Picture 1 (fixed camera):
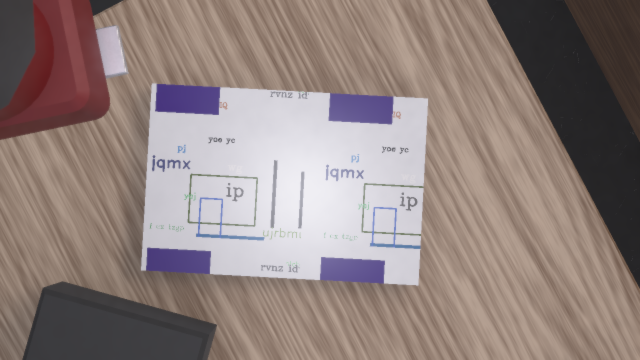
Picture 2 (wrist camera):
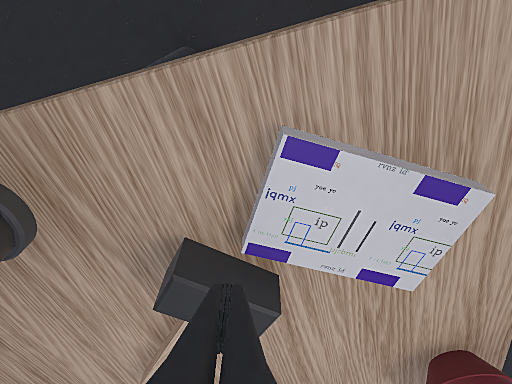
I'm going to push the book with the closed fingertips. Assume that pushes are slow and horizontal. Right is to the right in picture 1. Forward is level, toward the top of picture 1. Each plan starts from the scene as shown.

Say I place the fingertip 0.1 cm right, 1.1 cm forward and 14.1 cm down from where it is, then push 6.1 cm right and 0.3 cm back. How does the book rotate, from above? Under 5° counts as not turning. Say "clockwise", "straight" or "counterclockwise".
clockwise

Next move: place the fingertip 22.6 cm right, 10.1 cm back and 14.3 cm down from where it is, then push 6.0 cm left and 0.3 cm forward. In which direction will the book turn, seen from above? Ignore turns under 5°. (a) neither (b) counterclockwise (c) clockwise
c

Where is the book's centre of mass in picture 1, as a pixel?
(285, 184)

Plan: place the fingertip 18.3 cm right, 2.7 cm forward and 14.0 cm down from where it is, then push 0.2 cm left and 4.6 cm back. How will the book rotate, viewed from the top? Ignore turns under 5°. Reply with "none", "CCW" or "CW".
CW
